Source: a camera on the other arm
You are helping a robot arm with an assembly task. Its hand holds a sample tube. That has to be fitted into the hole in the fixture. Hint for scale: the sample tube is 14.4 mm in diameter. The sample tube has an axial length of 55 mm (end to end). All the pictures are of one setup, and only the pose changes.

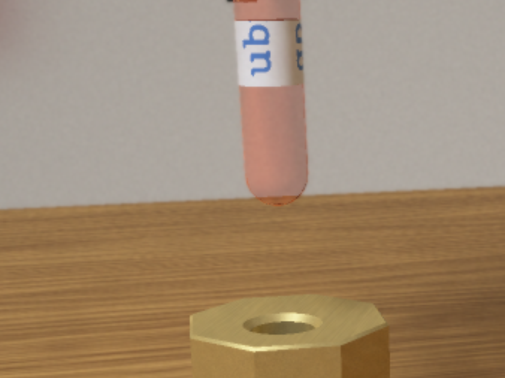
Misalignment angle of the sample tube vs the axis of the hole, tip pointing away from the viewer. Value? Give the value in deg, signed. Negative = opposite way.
2.1
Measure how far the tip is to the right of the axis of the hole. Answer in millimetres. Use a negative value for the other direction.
0.2
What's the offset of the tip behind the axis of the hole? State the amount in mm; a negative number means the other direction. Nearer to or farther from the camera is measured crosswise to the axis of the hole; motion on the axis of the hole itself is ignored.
-0.2
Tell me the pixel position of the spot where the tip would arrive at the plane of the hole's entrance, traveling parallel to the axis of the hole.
(283, 323)
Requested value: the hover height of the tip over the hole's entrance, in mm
28.6 mm

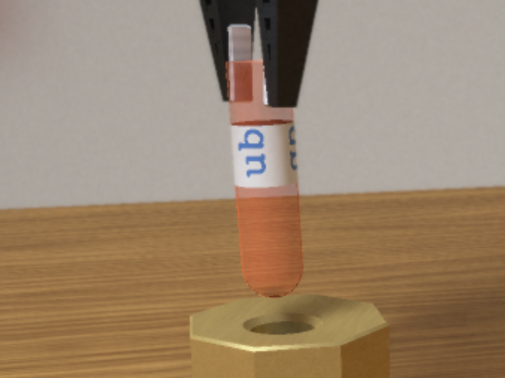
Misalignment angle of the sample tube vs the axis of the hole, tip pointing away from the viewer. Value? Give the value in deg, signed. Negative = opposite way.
0.3
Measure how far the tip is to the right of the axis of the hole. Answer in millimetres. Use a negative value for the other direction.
-1.6
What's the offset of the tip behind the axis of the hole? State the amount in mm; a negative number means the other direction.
2.6
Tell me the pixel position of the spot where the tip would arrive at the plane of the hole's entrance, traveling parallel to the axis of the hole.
(275, 320)
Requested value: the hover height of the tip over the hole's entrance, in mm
6.0 mm

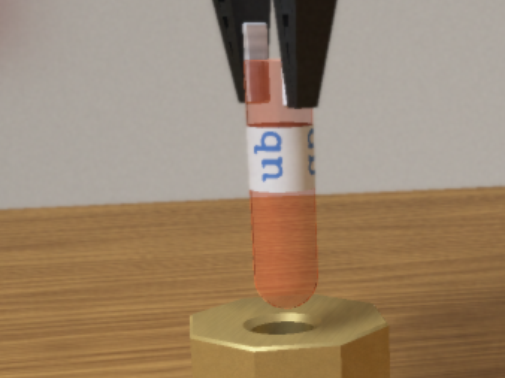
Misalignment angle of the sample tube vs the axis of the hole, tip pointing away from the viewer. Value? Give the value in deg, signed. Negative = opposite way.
0.0
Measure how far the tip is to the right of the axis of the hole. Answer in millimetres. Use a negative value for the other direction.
1.2
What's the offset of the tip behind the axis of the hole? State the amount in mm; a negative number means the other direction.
-9.8
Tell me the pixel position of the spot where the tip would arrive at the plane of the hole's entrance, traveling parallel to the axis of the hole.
(288, 334)
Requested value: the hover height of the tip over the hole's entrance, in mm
6.5 mm
